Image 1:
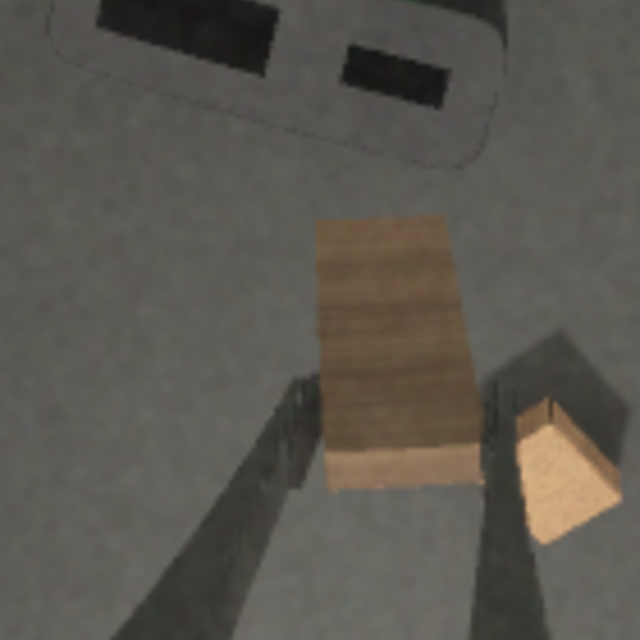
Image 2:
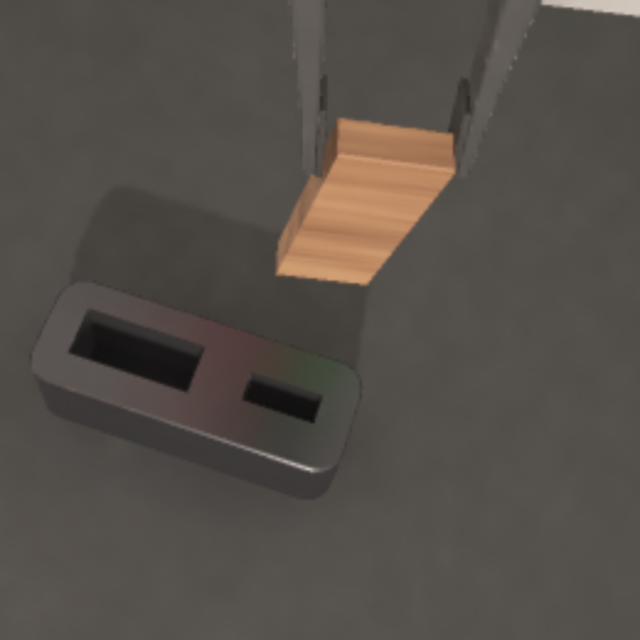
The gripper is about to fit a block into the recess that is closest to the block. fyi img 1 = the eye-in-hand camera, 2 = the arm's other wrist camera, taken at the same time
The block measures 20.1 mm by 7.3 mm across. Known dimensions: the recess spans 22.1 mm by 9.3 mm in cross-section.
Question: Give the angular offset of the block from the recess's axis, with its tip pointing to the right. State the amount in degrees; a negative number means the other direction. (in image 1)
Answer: -8

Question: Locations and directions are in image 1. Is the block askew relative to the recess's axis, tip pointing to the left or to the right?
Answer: left
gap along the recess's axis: 78.3 mm
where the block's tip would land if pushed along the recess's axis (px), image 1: [407, 75]
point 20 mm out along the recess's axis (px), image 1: [389, 110]
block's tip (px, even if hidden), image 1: [380, 235]
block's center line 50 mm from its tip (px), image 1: [404, 443]

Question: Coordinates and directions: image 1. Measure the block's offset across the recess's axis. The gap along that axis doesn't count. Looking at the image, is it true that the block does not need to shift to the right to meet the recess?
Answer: Yes

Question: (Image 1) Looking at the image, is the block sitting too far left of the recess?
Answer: No
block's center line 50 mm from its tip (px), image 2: [389, 157]

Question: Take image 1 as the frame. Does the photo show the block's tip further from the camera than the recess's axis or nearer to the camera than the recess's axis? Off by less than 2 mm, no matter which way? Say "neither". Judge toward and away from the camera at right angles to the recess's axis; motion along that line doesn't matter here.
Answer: neither

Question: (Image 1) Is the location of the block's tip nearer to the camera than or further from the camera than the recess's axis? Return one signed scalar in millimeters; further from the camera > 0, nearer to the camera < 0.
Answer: -0.8
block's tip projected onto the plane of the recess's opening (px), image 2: [290, 397]
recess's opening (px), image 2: [282, 397]
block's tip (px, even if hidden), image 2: [321, 264]
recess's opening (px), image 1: [395, 77]
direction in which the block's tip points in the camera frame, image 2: [-0.15, 0.32, 0.94]

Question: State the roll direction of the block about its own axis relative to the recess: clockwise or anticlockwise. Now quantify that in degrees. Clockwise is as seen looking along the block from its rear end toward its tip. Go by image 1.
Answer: anticlockwise, 16°

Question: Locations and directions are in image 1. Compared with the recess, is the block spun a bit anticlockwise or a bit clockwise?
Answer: anticlockwise

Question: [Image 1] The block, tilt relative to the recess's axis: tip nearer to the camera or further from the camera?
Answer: nearer

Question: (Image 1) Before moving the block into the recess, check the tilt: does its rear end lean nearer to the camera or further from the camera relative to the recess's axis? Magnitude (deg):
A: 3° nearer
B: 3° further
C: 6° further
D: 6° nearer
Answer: C
